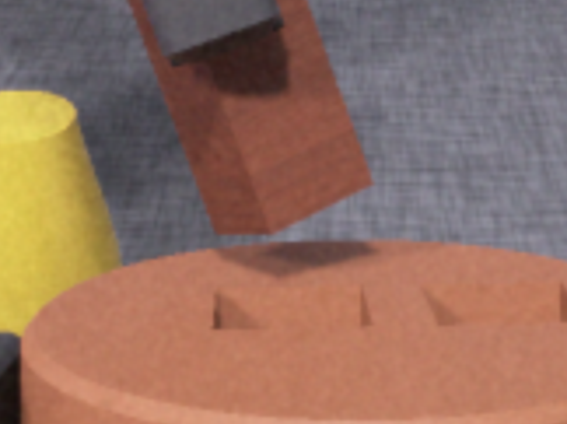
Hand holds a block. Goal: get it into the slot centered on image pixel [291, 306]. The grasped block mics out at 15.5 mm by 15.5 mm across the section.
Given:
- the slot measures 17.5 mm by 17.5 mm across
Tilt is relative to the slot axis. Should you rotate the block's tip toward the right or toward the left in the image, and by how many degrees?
Toward the left, 20.0°

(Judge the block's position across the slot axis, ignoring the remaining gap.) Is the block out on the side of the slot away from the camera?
Yes

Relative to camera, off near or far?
Far

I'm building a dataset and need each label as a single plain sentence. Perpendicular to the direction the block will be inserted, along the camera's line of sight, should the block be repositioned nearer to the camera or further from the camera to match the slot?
It should be repositioned nearer to the camera.
